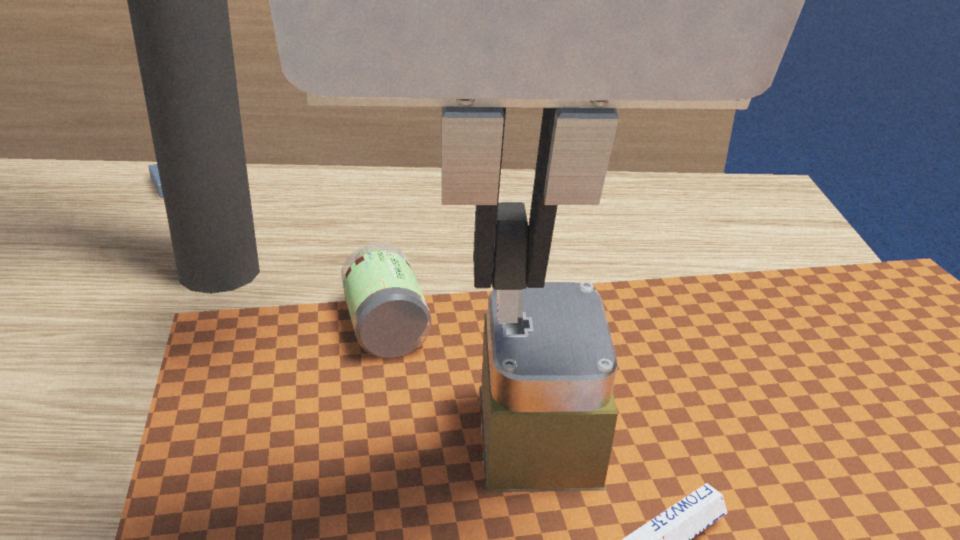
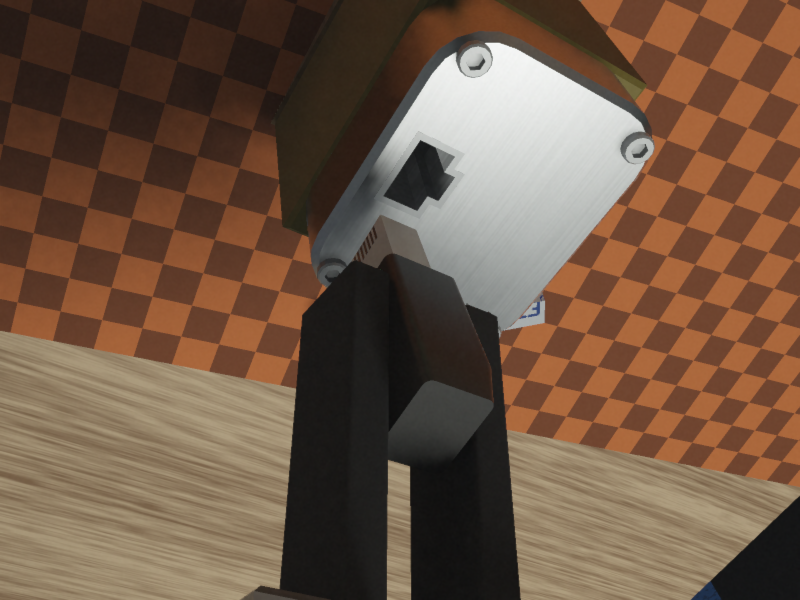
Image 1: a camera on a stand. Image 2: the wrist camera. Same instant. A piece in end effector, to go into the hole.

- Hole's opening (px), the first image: (514, 324)
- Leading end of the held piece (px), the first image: (506, 314)
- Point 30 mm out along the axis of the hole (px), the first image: (519, 259)
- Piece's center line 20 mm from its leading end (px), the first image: (508, 266)
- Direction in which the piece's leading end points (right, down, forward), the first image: [-0.01, 0.85, 0.53]
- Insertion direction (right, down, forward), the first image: [-0.03, 0.80, 0.60]
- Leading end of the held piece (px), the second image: (379, 250)
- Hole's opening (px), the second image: (418, 176)
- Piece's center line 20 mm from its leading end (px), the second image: (402, 324)
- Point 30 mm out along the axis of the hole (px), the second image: (452, 288)
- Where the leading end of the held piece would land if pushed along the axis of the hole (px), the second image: (370, 207)
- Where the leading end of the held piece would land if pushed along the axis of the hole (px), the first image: (505, 340)

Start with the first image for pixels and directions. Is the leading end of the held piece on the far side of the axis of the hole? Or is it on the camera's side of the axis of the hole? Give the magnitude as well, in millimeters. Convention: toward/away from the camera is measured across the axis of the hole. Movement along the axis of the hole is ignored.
9.3 mm to the camera's side

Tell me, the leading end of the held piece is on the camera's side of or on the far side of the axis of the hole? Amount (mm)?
9.3 mm to the camera's side

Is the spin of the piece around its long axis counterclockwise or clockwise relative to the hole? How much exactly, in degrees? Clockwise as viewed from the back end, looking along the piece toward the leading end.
0°

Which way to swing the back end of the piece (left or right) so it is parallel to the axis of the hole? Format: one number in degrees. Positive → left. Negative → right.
-1

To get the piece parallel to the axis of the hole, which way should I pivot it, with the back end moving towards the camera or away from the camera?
Towards

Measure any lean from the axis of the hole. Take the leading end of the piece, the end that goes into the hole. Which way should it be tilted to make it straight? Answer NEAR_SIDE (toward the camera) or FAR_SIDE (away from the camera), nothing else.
FAR_SIDE

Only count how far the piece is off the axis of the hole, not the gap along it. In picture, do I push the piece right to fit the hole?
Yes

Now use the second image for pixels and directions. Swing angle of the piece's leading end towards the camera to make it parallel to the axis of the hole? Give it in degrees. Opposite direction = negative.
4
